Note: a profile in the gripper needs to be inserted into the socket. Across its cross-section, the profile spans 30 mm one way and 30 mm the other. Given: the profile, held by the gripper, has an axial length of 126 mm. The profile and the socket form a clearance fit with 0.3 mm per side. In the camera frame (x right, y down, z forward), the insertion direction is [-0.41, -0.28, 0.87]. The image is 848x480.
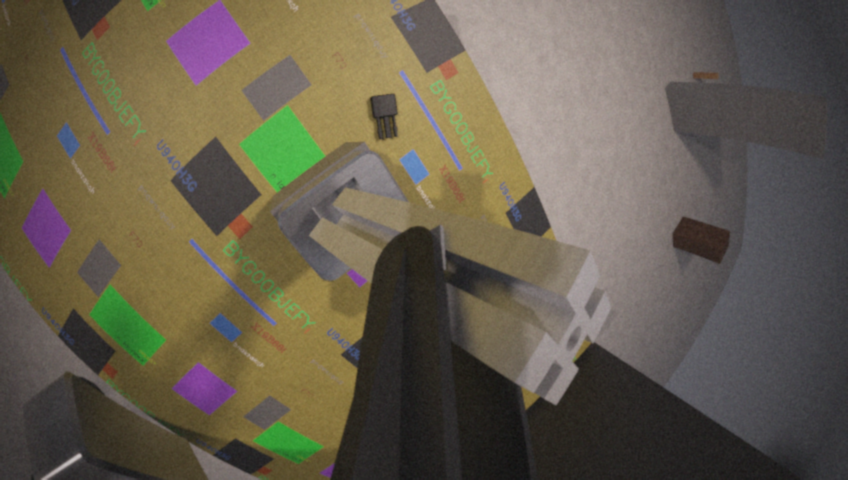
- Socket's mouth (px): (347, 212)
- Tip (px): (348, 228)
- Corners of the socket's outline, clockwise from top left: (312, 208), (354, 176), (381, 216), (341, 247)
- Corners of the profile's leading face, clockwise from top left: (345, 187), (383, 222), (351, 266), (309, 235)
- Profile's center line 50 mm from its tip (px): (397, 253)
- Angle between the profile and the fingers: 44°
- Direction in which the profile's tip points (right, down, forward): [-0.58, -0.23, 0.78]
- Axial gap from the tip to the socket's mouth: 27.0 mm
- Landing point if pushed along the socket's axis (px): (339, 217)
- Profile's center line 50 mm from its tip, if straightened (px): (374, 261)

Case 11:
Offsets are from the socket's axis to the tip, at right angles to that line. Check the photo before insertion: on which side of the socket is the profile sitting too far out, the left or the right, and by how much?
The left, 5.2 mm

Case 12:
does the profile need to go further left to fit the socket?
no

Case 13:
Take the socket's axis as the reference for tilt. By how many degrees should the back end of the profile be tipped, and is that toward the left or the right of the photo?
11°, toward the left.

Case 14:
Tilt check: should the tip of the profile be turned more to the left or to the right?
right

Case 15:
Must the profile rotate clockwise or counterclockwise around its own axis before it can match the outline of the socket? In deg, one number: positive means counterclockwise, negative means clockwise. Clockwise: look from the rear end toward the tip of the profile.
-13

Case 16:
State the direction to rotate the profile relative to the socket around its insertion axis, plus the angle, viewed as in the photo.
clockwise, 13°

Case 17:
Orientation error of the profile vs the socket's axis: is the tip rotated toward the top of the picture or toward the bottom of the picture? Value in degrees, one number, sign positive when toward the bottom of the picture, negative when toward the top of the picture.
2

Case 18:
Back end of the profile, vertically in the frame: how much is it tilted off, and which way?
2°, up
